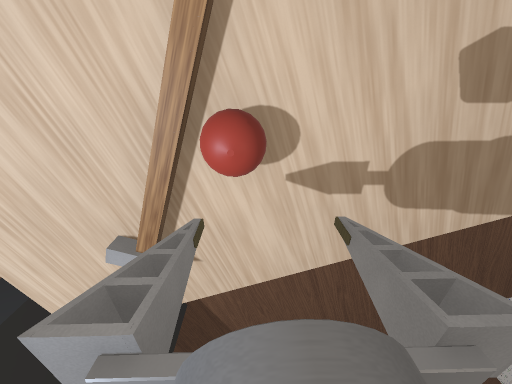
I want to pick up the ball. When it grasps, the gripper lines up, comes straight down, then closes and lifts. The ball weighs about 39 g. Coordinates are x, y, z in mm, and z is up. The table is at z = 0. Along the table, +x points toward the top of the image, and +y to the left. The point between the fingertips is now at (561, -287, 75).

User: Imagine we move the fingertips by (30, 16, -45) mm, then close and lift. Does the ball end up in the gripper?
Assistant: Yes
